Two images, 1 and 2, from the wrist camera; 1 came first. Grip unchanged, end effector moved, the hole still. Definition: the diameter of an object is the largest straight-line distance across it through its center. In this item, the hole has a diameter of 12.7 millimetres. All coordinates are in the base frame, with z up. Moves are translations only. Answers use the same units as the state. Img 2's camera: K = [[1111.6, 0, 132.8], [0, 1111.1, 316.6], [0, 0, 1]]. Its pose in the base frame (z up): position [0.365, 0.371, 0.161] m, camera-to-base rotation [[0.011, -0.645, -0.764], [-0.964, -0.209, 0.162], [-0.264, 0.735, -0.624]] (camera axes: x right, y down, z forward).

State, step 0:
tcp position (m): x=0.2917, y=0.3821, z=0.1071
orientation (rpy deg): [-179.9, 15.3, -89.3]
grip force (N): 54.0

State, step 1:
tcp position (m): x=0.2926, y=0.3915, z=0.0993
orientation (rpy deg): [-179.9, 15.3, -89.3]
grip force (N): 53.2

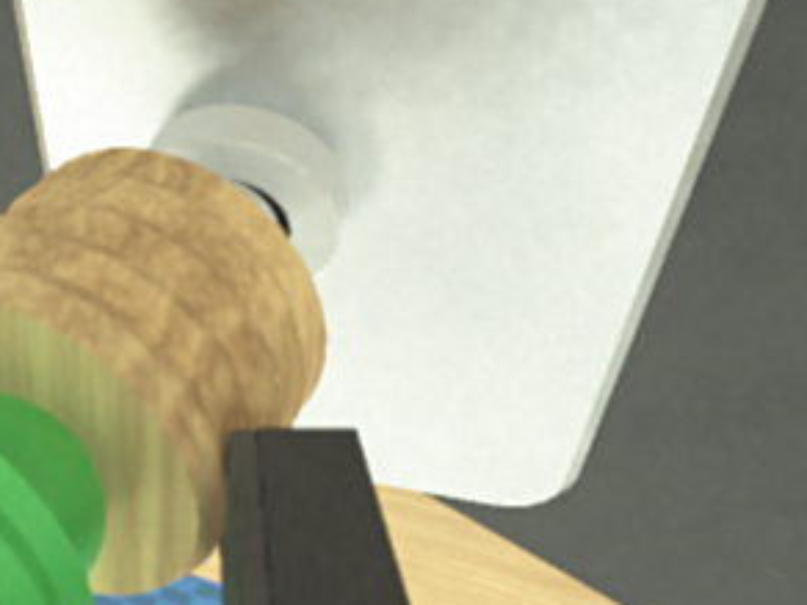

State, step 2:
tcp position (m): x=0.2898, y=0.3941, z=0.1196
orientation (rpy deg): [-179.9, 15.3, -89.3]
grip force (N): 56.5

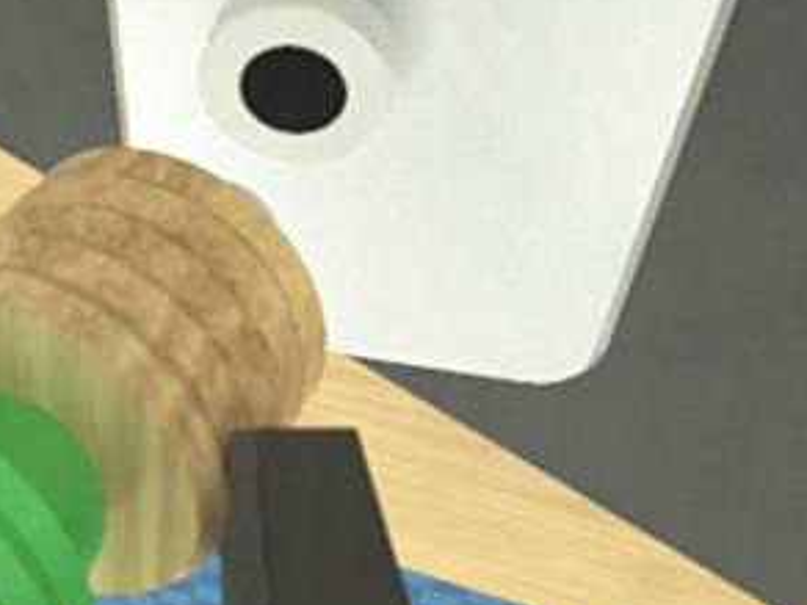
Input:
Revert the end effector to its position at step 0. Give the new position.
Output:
x=0.2917, y=0.3821, z=0.1071
